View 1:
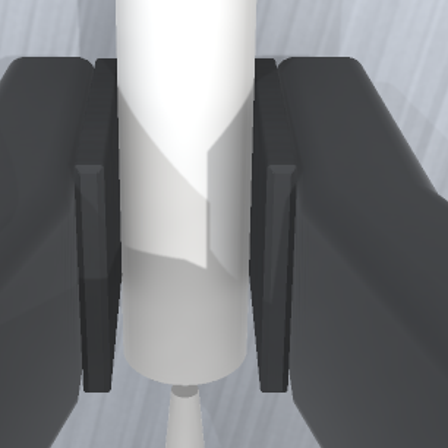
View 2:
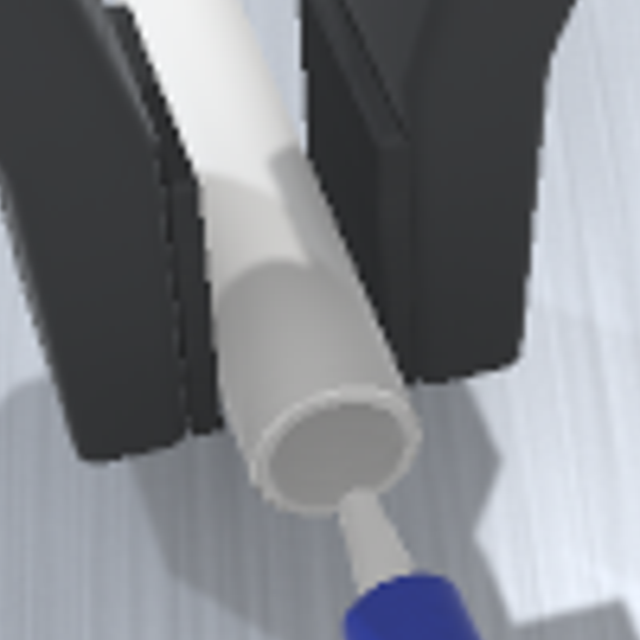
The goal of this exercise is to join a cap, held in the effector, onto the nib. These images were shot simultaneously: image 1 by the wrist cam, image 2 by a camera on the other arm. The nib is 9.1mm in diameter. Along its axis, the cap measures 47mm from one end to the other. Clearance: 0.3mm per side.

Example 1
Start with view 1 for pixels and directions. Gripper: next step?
It's lined up and straight, so push it straight on.
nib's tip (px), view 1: [184, 389]
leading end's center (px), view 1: [185, 350]
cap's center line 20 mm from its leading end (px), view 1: [185, 165]
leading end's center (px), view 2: [337, 455]
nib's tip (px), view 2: [356, 504]
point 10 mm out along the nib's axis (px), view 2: [315, 401]
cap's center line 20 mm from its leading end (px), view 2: [260, 261]
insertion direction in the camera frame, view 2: [0.26, 0.71, -0.65]
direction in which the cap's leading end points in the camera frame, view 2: [0.26, 0.71, -0.65]
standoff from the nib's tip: 5 mm
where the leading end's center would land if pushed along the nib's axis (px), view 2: [356, 503]
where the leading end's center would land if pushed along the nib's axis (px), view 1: [185, 389]
